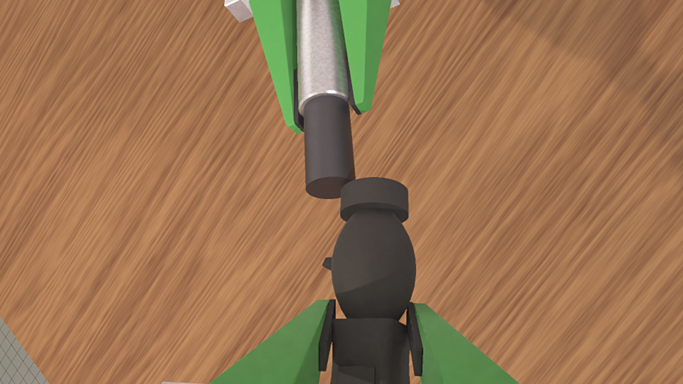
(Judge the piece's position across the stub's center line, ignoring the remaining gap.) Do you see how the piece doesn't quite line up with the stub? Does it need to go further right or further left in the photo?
It needs to go further left.

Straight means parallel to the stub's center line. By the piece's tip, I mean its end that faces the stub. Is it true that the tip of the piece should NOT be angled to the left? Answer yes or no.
no
